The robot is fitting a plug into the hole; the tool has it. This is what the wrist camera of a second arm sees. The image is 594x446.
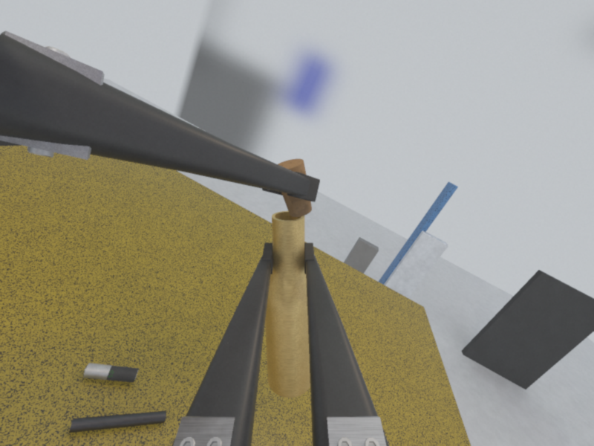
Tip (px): (300, 211)
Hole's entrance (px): (288, 215)
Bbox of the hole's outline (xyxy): [274, 211, 301, 220]
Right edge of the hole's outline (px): (301, 215)
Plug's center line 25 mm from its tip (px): (290, 170)
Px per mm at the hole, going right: 1.7
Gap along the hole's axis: 3.6 mm
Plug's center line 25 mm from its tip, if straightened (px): (300, 167)
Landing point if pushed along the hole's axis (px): (300, 217)

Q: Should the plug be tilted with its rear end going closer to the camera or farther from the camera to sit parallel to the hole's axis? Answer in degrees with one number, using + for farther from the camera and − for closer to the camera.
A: 8

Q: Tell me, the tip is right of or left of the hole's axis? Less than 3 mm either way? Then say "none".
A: Right

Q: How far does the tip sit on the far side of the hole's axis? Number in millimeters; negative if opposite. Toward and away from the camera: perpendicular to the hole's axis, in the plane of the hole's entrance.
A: -2.6

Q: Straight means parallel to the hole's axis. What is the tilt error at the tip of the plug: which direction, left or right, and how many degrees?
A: Right, 13°

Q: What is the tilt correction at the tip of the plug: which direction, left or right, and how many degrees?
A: Left, 13°
